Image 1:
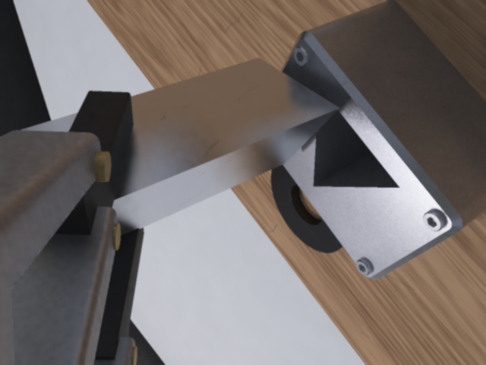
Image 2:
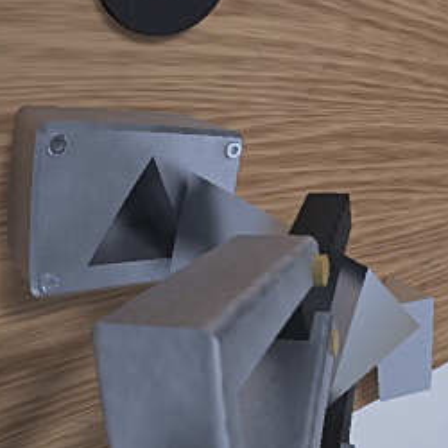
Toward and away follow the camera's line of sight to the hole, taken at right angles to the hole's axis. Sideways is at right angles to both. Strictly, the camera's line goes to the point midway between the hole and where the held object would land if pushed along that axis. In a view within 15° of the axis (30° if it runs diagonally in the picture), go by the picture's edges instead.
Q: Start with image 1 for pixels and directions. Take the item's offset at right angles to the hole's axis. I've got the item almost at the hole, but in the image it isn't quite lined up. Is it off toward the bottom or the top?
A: top
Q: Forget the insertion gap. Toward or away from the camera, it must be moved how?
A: Toward the camera
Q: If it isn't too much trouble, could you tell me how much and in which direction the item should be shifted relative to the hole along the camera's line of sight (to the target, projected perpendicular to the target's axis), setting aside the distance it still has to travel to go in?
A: 5.5 mm toward the camera
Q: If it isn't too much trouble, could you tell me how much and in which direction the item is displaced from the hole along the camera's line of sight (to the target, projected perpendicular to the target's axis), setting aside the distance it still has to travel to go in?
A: 5.5 mm away from the camera
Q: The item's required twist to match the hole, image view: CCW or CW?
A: CW
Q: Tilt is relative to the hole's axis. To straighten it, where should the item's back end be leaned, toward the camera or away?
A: It should be leaned away from the camera.
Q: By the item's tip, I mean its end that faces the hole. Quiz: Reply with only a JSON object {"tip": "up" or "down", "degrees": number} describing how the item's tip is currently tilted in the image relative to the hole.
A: {"tip": "down", "degrees": 3}
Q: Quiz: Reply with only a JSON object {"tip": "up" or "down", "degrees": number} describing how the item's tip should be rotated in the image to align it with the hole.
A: {"tip": "up", "degrees": 3}
